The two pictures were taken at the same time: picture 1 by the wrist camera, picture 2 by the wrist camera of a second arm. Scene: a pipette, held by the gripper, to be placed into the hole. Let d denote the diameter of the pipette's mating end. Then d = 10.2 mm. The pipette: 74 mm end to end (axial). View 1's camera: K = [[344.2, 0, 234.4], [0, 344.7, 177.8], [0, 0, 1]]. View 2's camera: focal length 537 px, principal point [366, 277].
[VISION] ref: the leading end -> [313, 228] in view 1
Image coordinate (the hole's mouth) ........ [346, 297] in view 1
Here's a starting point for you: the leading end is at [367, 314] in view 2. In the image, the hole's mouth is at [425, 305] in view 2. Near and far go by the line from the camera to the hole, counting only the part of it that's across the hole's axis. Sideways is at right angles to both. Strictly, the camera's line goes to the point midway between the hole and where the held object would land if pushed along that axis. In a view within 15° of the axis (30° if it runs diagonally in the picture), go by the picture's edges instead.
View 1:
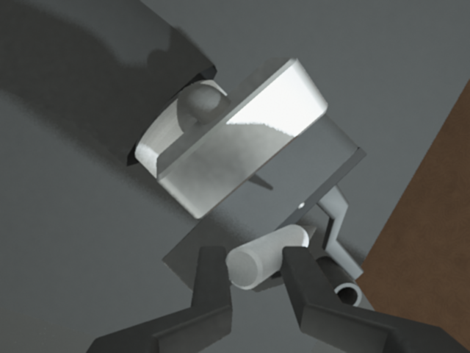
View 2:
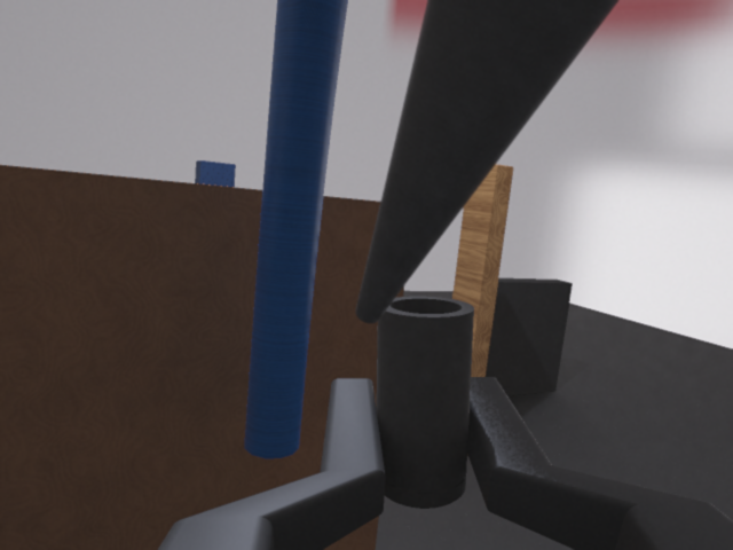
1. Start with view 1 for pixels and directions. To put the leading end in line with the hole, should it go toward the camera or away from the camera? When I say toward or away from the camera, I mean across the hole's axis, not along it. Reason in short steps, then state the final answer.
View 1: leading end at [313, 228], hole at [346, 297]
View 2: leading end at [367, 314], hole at [425, 305]
Let g be the gap along the axis, d the offset away from view 1's camera, and s the offset to the right in view 1
s ≈ 9.2 mm
In view 1 it looks -31.1 mm out along the axis: 0.62 g + 0.78 d - 0.03 s = -31.1
In view 2 it looks -0.9 mm out along the axis: 0.98 g + 0.21 d - 0.02 s = -0.9
Solving: g = 9.3 mm, d = -46.9 mm
So: away

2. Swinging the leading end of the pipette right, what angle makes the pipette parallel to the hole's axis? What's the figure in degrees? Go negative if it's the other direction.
-19

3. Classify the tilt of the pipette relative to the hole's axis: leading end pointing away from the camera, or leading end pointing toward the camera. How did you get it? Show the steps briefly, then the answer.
Leading end at [313, 228]
50 mm back along its center line: [274, 250]
If it were straight, that would be at [365, 283]
The difference has a component of 66.2 px toward the camera
At about 2.78 px/mm, that's 66.2 / 2.78 = 23.8 mm
Its rear end leans asin(23.8 / 50) = 28° that way, so its leading end points away from the camera
So: away

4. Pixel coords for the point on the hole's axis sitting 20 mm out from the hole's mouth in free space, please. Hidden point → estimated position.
[364, 321]

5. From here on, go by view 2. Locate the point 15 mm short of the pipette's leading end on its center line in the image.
[441, 155]

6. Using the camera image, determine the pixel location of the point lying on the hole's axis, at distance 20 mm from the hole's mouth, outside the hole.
[429, 186]

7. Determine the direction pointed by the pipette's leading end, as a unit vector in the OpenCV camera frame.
[-0.32, 0.73, 0.61]

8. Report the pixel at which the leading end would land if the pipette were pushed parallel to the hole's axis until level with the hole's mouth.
[365, 424]

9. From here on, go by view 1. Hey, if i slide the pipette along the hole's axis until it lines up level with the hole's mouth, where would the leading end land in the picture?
[307, 221]

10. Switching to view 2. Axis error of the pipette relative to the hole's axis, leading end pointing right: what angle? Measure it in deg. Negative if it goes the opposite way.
-20

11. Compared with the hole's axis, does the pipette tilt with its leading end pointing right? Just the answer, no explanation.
no

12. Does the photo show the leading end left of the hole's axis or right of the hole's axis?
left

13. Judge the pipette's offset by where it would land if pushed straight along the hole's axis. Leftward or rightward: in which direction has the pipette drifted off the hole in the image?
Leftward
